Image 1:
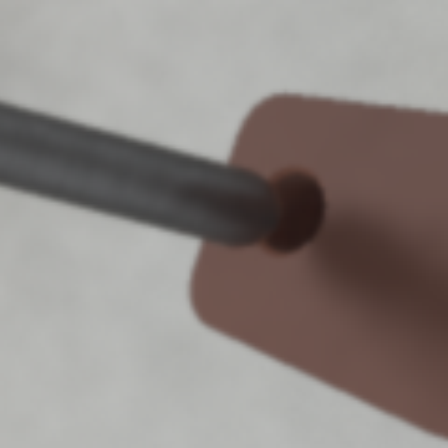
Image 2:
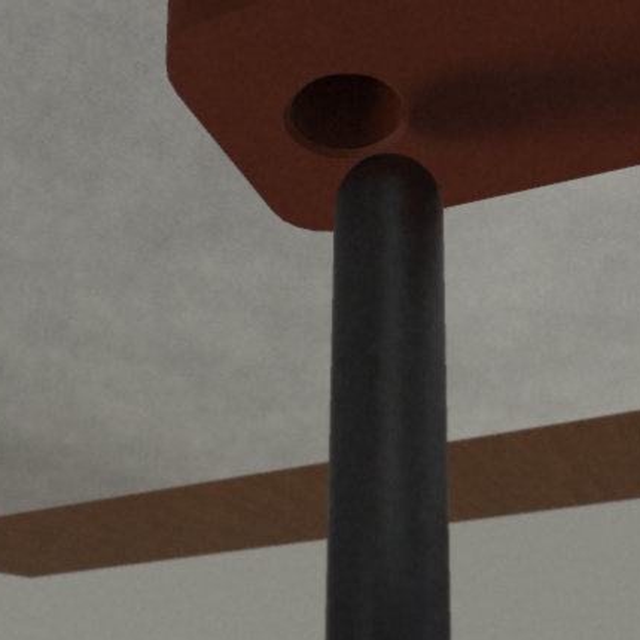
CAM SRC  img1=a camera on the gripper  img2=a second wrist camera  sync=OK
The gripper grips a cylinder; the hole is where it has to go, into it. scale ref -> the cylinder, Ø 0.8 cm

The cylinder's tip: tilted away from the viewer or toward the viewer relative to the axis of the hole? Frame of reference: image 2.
toward

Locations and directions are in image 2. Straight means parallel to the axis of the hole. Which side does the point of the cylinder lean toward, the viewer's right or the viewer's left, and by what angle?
The viewer's right, 3°

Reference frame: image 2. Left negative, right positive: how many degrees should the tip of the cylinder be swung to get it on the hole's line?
-3°

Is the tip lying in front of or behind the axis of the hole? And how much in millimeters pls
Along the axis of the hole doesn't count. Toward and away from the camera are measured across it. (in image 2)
behind, 0.1 mm
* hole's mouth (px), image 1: (286, 211)
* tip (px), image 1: (269, 216)
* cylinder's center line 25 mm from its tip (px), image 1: (37, 154)
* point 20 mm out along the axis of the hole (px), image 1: (115, 162)
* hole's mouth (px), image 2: (347, 119)
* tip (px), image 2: (388, 163)
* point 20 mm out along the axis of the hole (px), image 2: (357, 361)
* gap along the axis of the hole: 4.1 mm
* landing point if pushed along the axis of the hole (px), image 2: (386, 118)
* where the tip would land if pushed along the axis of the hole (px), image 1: (304, 226)

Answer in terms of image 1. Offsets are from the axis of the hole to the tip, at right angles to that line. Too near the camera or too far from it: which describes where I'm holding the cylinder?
Too near the camera.

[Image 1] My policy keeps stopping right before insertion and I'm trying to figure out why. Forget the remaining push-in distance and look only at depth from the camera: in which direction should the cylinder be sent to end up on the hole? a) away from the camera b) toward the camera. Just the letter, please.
a

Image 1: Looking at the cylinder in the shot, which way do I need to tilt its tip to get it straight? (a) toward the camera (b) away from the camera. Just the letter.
b

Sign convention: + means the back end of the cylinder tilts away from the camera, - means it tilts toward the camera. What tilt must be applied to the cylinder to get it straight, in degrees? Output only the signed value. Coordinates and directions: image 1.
-3

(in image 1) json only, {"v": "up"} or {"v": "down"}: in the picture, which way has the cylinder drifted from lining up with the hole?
{"v": "down"}

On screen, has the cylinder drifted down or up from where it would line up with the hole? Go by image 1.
Down
